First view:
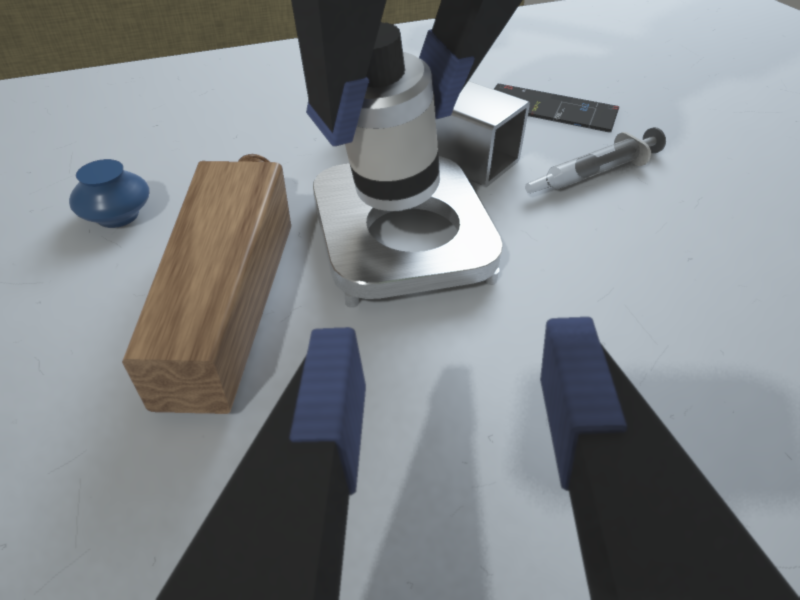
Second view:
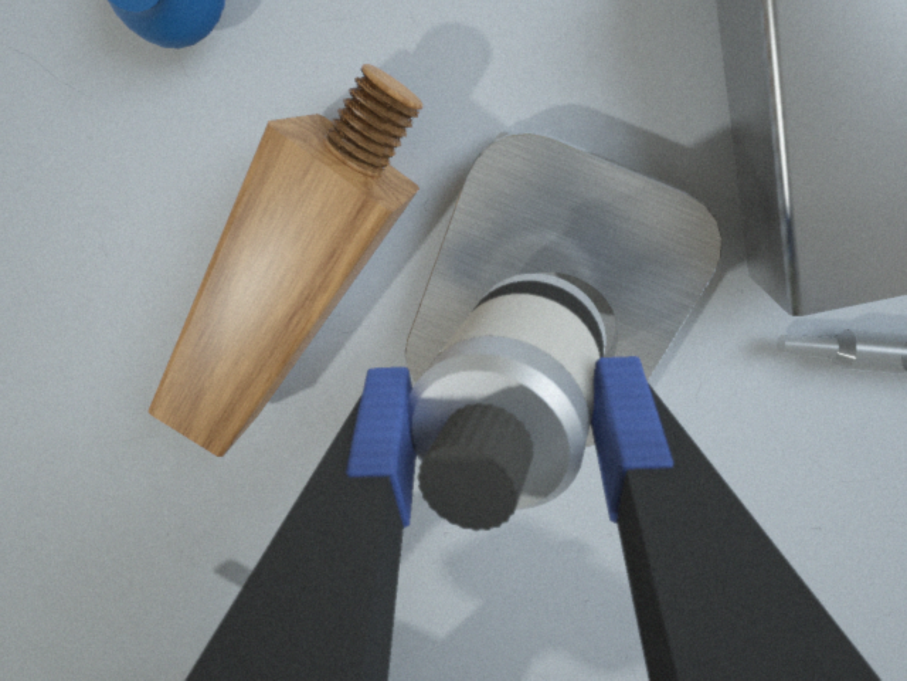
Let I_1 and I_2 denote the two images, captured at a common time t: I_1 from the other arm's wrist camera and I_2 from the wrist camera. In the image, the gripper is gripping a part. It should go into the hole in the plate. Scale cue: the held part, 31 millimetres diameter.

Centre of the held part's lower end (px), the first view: (398, 185)
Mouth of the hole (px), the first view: (413, 221)
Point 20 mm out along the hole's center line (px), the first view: (415, 175)
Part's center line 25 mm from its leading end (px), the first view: (389, 127)
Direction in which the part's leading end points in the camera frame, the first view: [0.12, 0.62, 0.77]
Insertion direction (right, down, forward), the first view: [-0.01, 0.71, 0.71]
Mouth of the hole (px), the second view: (547, 338)
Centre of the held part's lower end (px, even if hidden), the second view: (538, 334)
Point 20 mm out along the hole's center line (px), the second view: (547, 374)
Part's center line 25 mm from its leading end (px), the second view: (513, 386)
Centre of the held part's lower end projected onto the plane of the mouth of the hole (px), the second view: (538, 313)
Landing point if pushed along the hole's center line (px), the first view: (398, 214)
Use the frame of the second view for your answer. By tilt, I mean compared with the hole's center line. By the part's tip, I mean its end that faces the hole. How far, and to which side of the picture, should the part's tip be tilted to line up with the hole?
10° to the left
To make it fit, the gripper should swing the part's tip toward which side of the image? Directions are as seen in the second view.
Left
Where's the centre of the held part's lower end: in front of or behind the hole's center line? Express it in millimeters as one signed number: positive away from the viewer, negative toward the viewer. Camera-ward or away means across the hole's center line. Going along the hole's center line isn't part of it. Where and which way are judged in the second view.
-6.8
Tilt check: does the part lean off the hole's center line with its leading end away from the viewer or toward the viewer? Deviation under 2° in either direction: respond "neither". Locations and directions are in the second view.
neither
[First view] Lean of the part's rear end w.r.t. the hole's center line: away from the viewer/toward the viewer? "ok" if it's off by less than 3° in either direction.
Toward
